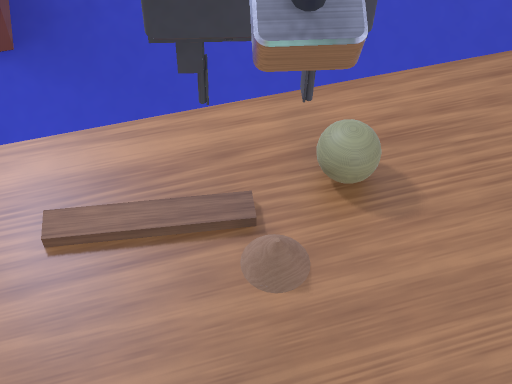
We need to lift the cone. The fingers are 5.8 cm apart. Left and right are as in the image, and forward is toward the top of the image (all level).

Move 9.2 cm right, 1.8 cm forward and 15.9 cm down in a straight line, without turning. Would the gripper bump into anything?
No
